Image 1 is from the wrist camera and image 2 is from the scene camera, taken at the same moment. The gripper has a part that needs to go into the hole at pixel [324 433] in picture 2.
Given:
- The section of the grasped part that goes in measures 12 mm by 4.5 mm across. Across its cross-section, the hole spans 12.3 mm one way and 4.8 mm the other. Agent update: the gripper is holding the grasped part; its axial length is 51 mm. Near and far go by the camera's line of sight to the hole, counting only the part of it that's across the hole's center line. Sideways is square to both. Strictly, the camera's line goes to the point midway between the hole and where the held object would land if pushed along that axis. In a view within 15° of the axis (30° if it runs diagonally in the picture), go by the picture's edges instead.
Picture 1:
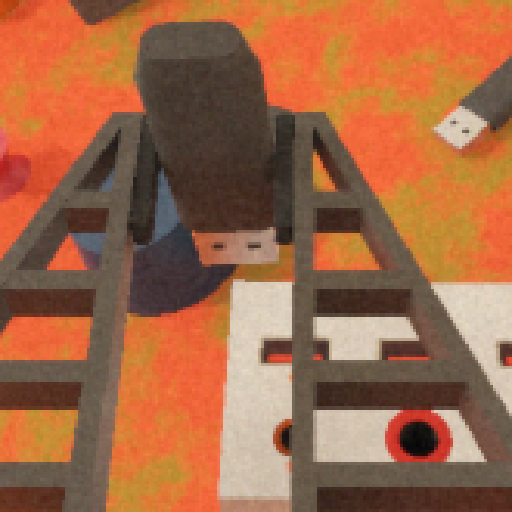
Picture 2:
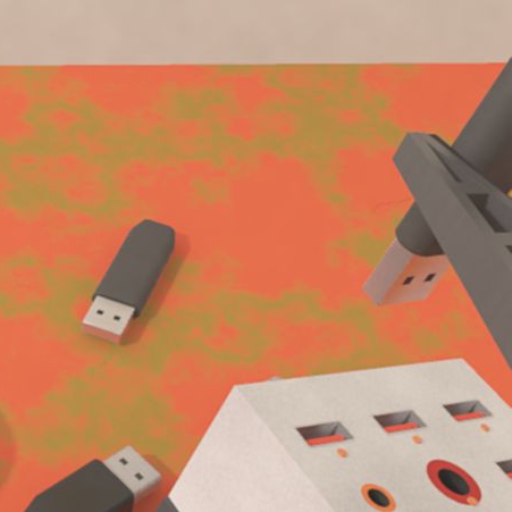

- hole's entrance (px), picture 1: (294, 351)
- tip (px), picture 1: (241, 251)
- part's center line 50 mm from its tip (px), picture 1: (191, 44)
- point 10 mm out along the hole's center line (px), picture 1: (294, 325)
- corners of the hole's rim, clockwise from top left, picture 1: (261, 339), (328, 340), (328, 364), (260, 363)
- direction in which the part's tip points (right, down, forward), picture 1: [0.06, 0.55, 0.83]
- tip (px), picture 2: (393, 294)
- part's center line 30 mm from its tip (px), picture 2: (492, 152)
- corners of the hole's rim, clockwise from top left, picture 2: (294, 428), (339, 421), (354, 439), (309, 446)
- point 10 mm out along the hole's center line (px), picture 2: (350, 395)
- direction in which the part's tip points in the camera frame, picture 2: [-0.33, 0.69, 0.64]
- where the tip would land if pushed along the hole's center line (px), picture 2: (296, 440)
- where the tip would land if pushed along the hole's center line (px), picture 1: (251, 353)
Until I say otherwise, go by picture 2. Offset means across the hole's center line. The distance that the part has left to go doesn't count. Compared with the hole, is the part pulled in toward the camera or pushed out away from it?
Pulled in
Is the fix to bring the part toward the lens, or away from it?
Away from the lens, 7 mm.
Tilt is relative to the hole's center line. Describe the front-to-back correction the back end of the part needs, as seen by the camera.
Leaning away from the camera
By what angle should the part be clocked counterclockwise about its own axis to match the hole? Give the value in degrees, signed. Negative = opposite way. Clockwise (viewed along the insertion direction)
-1
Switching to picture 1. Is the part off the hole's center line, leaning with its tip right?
yes
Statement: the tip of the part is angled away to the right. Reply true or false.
true
